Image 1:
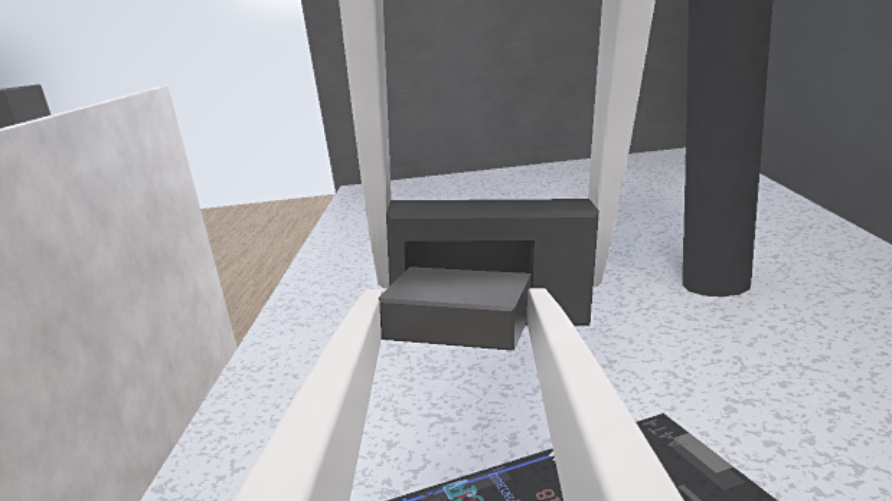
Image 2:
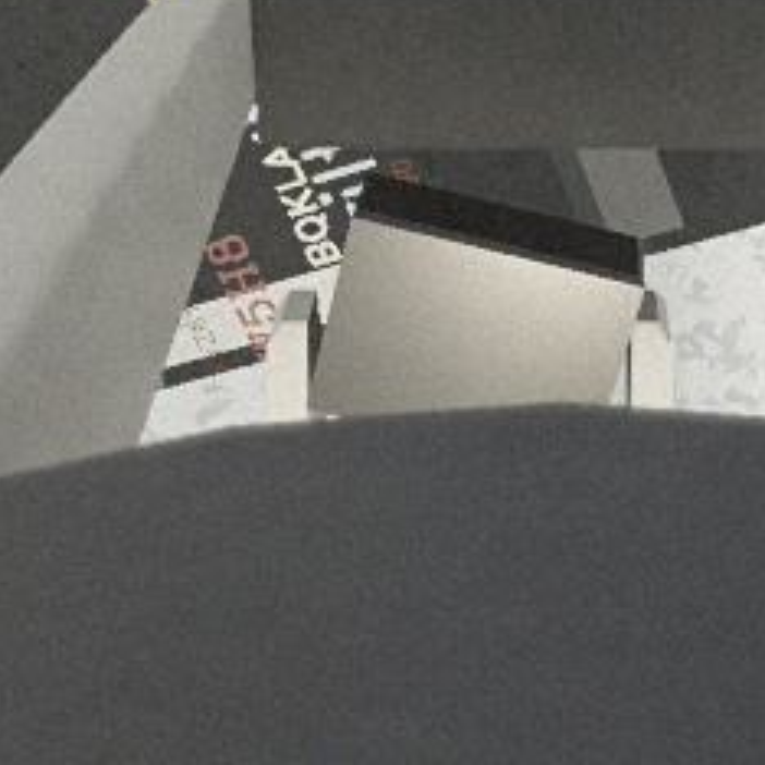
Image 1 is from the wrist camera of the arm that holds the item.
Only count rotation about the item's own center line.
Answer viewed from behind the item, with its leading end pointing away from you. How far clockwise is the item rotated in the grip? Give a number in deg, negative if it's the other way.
-1
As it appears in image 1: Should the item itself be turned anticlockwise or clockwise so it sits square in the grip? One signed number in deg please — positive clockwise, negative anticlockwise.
1
